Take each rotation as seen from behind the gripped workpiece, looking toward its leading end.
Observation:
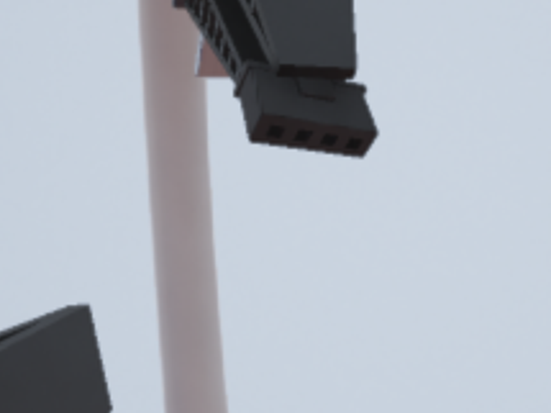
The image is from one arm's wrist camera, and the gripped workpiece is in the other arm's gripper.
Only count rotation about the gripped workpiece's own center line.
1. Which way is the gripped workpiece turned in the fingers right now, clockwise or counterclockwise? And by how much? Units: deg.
Counterclockwise, 10 deg
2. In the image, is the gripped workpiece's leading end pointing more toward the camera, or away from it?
Toward
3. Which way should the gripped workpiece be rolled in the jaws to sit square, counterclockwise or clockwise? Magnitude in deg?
Clockwise, 10 deg
